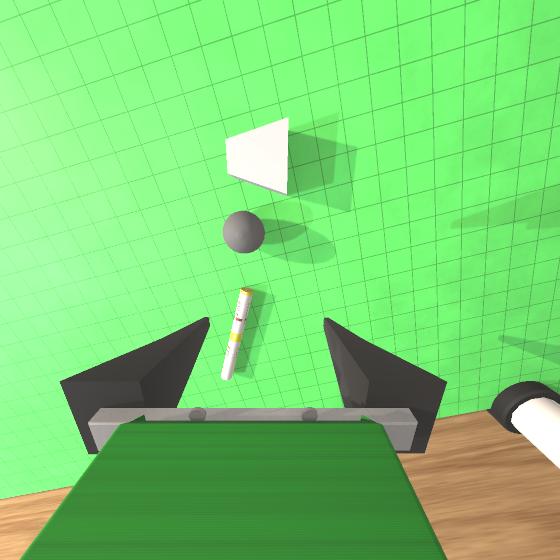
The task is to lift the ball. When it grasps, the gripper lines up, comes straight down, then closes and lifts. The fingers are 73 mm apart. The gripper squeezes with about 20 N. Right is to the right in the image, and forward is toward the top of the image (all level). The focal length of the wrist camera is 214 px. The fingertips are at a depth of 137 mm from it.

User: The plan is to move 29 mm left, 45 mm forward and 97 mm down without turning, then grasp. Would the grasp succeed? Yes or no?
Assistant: No

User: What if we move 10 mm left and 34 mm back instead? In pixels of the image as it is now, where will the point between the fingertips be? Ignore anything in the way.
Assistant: (253, 364)

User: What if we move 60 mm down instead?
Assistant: (270, 288)

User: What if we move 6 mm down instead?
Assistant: (267, 316)

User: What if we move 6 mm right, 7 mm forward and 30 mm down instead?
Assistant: (276, 293)
